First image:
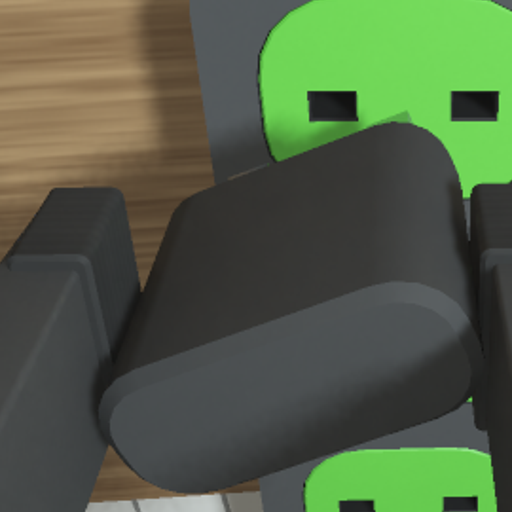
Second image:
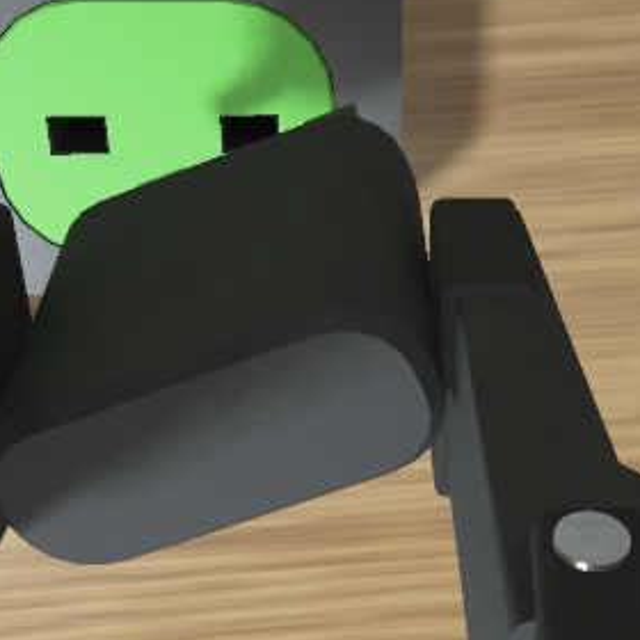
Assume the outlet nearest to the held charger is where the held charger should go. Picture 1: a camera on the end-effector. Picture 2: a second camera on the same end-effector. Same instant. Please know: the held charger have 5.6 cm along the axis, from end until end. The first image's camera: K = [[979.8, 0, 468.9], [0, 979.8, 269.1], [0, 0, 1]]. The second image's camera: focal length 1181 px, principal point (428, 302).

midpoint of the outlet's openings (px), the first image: (404, 106)
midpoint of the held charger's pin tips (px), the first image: (322, 154)
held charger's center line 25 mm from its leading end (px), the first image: (311, 242)
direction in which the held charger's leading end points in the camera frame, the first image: [-0.07, -0.54, 0.84]
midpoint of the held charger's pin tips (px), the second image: (251, 156)
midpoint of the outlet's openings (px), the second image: (164, 134)
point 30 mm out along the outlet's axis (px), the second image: (129, 232)
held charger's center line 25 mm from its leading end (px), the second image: (237, 261)
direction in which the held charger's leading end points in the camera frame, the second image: [-0.07, -0.54, 0.84]
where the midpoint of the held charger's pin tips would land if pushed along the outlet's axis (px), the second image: (256, 122)
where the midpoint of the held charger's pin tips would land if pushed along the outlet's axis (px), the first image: (327, 115)
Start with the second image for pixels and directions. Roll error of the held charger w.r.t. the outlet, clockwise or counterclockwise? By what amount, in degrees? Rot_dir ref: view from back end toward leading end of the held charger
counterclockwise, 22°
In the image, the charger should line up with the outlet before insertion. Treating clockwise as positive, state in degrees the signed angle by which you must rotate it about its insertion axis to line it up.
+22°
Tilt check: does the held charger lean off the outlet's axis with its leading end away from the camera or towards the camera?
towards
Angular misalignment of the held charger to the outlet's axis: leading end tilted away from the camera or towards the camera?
towards
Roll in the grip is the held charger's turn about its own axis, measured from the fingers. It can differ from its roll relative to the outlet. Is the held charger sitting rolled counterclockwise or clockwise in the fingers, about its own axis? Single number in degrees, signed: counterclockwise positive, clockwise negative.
22
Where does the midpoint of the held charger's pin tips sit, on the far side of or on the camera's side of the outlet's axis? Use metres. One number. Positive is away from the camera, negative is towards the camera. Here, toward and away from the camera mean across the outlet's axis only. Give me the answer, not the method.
-0.005
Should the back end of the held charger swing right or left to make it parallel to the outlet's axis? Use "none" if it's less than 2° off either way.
none
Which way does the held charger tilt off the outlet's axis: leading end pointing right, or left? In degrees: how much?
left, 1°
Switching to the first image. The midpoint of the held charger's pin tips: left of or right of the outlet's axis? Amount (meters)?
left, 0.012 m
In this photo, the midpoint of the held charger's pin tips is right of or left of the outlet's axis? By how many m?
left, 0.012 m
